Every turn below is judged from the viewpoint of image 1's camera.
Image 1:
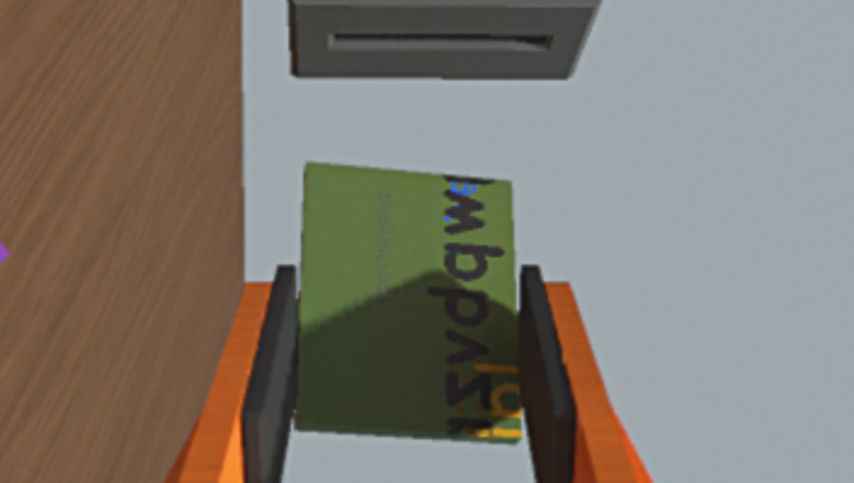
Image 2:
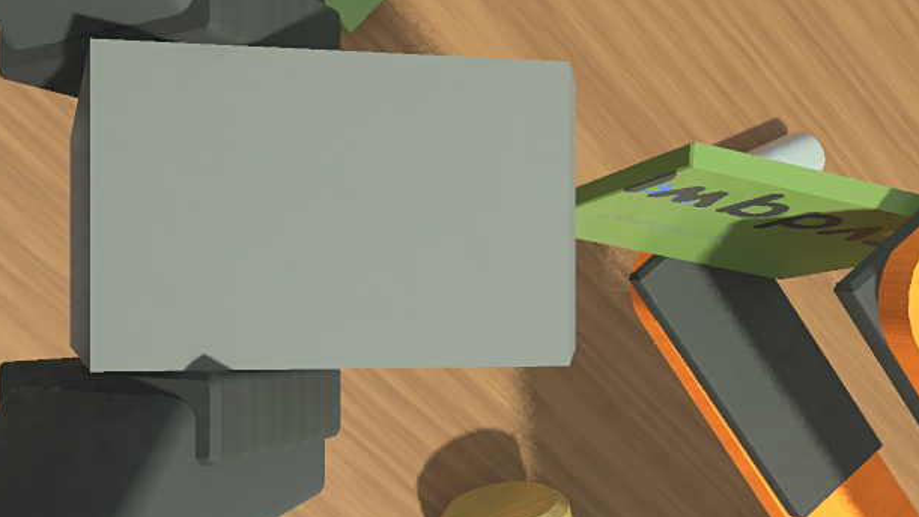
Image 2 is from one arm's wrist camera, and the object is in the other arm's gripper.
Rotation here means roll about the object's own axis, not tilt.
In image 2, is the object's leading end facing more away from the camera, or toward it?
Toward
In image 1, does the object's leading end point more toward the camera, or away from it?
Away
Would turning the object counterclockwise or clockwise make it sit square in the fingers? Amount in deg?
Counterclockwise, 10°
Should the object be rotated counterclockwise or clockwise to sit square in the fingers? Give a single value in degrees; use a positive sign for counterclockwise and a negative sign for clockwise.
+10
